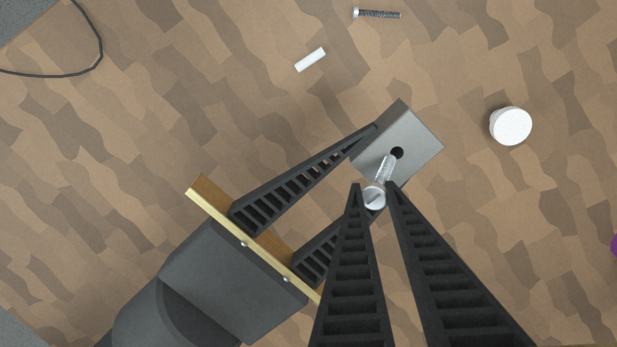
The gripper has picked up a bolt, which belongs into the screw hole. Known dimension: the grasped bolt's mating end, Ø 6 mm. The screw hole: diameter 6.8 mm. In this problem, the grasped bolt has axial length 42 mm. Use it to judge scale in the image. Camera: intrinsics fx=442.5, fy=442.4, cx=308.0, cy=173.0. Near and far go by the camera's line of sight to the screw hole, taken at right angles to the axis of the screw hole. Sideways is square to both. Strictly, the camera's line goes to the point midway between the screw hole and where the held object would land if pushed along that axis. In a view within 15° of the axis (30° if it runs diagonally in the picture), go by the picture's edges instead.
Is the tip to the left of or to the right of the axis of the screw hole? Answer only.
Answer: left

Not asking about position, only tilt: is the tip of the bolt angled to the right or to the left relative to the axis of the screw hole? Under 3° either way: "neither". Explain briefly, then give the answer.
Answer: Tip at (390, 159)
30 mm back along its center line: (378, 186)
If it were straight, that would be at (401, 181)
The difference has a component of 22.3 px to the left
At about 2.31 px/mm, that's 22.3 / 2.31 = 9.7 mm
Its back end leans asin(9.7 / 30) = 19° that way, so its tip points to the right
Answer: right

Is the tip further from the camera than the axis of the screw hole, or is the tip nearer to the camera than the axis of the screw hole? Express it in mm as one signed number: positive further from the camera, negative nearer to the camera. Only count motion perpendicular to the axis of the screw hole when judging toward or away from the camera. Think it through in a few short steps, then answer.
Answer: Tip at (390, 159), screw hole at (396, 152)
Gap along the axis ≈ 1.0 mm
Pushed straight in, it lands at (390, 158)
Its miss has a component of 2.1 px further from the camera
Scale that way ≈ 1.88 px/mm
Offset = 2.1 / 1.88 = 1.1 mm
Answer: 1.1
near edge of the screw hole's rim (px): (393, 147)
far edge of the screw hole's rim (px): (399, 158)
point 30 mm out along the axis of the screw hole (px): (408, 173)
